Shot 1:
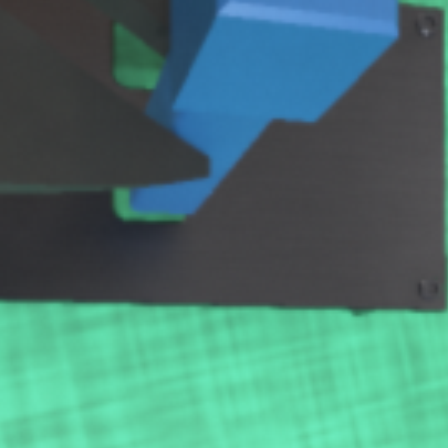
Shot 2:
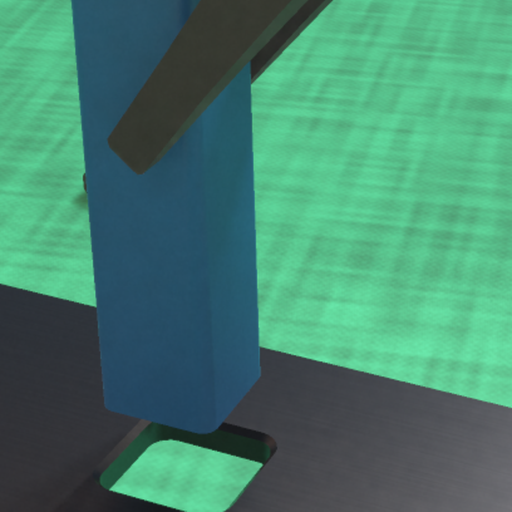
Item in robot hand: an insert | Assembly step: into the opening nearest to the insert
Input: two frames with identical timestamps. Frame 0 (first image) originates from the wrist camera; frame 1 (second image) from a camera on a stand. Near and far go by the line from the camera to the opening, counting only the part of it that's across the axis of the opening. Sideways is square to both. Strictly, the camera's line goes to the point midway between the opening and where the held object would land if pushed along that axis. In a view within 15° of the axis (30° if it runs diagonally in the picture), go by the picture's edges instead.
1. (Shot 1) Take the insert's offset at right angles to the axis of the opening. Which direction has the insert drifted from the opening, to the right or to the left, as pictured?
It has drifted to the right.
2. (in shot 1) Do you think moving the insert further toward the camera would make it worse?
Yes
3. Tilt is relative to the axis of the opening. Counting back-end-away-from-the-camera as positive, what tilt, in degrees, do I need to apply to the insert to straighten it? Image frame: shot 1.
-2 degrees
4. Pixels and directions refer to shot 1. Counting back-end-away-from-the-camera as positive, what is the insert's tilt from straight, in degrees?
2 degrees
